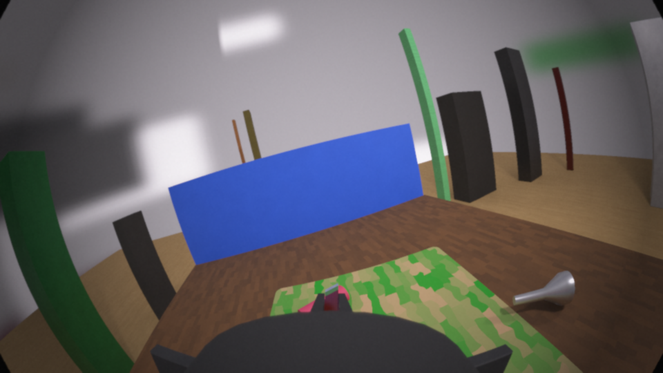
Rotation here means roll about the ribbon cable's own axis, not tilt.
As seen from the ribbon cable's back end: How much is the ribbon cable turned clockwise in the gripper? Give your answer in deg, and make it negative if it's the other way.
-30.6
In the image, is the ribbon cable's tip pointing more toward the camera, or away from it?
Away
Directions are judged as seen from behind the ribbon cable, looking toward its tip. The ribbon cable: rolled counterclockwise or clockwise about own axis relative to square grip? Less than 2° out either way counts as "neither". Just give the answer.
Counterclockwise
